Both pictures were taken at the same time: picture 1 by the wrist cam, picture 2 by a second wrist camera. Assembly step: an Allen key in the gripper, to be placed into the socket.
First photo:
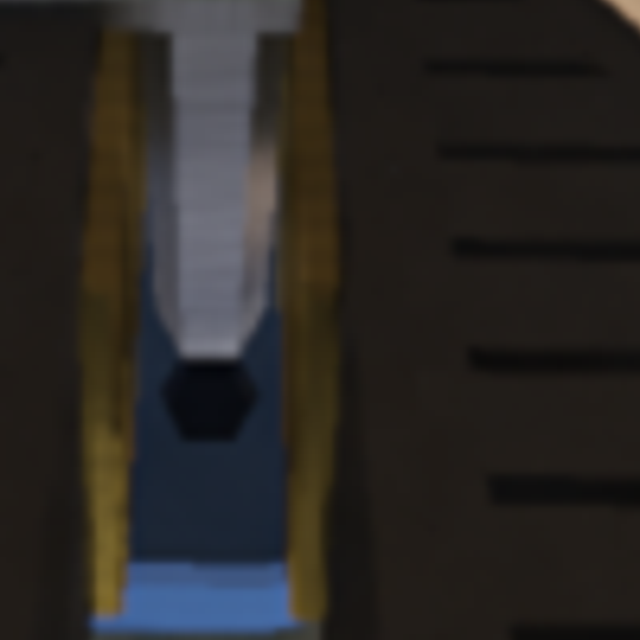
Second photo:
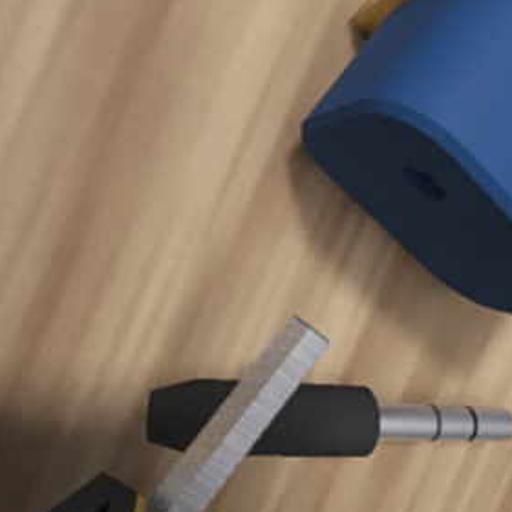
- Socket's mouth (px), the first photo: (209,393)
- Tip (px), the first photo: (210,306)
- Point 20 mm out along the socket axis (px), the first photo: (210,317)
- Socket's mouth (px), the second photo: (423,183)
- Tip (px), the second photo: (312,328)
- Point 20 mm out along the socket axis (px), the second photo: (324,312)
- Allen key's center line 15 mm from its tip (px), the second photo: (235,429)
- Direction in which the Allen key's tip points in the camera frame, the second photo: [0.62, -0.79, 0.06]
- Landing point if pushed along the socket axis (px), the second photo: (423,184)
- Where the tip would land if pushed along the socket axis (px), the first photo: (209,394)
